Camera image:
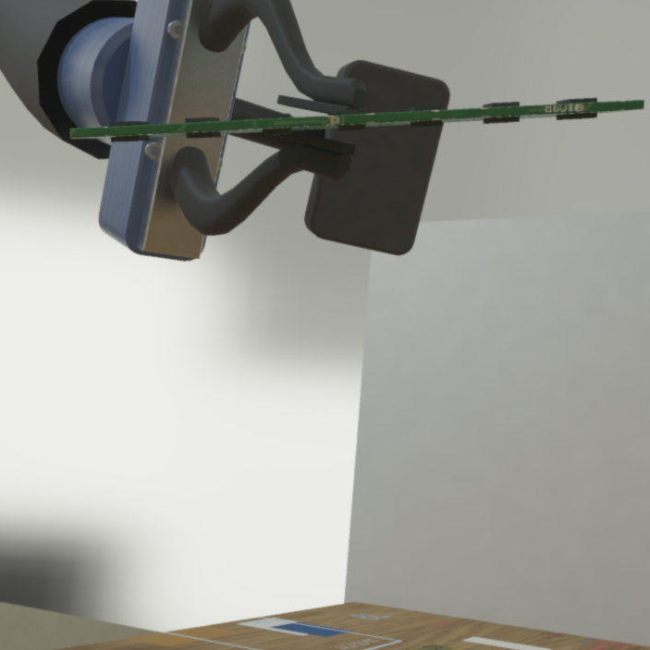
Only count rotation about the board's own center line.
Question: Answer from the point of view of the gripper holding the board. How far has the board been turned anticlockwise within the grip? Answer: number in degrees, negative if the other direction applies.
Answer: -15

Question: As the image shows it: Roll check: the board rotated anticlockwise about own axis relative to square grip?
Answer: yes

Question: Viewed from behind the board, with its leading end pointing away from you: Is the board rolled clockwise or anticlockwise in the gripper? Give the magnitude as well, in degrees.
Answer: clockwise, 15°

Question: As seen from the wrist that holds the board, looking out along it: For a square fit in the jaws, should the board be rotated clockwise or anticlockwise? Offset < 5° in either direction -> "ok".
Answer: anticlockwise
